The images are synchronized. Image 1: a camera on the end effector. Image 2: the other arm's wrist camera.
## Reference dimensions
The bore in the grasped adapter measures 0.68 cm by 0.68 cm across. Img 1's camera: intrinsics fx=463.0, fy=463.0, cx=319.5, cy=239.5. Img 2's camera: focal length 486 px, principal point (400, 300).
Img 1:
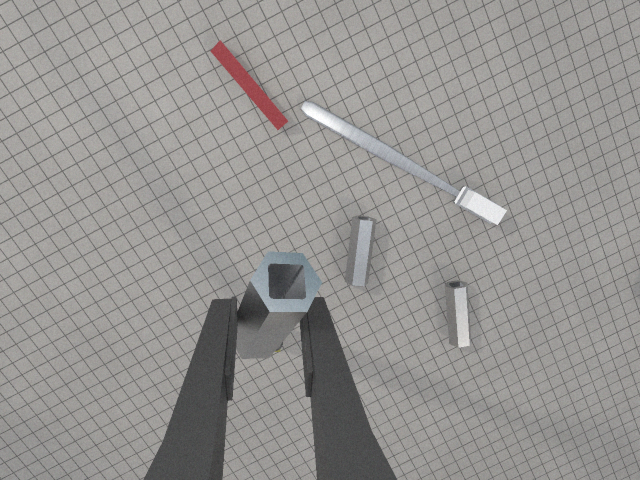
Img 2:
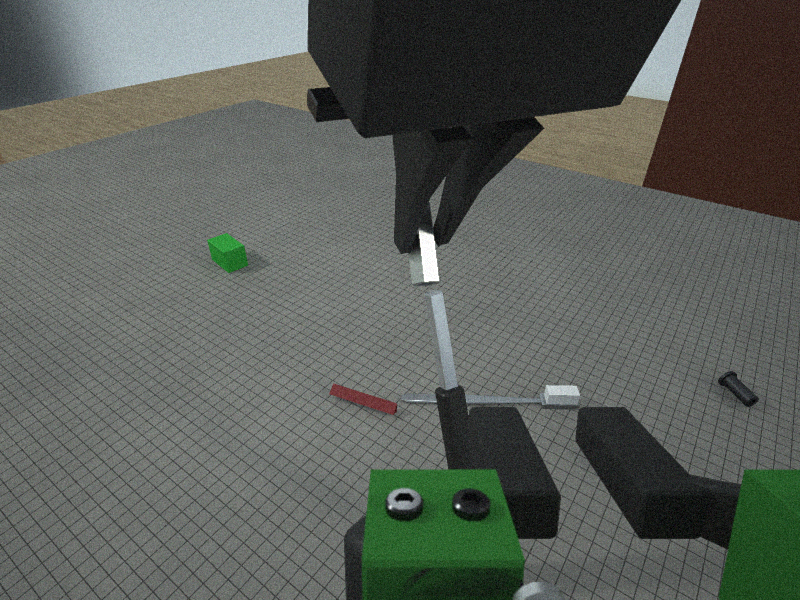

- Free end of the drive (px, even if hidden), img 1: (265, 335)
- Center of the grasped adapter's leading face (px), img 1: (254, 335)
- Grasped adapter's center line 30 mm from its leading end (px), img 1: (279, 294)
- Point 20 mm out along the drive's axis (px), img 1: (265, 336)
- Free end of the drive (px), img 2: (433, 291)
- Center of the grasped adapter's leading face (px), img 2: (426, 284)
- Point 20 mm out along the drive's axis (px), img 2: (425, 245)
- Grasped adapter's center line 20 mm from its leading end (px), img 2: (420, 238)
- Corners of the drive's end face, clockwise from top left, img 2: (425, 291), (435, 288), (441, 290), (430, 293)
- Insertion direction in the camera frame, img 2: [0.17, 0.96, 0.21]
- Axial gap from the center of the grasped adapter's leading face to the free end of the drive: 3.7 mm
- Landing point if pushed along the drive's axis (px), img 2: (427, 292)
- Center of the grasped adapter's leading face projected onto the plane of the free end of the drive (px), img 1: (255, 335)

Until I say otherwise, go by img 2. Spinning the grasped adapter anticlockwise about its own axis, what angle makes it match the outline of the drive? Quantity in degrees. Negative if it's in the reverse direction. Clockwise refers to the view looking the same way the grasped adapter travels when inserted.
-2

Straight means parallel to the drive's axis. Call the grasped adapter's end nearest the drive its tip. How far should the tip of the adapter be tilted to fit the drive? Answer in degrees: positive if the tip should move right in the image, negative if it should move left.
+3°

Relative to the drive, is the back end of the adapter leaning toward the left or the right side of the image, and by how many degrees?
Toward the right side, 3 degrees

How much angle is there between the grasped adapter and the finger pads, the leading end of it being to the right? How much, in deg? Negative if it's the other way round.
-11

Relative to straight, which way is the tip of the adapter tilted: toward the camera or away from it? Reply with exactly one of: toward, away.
toward

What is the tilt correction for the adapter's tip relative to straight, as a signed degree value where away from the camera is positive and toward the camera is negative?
+19°

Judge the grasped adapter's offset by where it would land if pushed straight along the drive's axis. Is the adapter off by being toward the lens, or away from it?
Toward the lens, 1.1 mm.

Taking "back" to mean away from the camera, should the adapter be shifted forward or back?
back
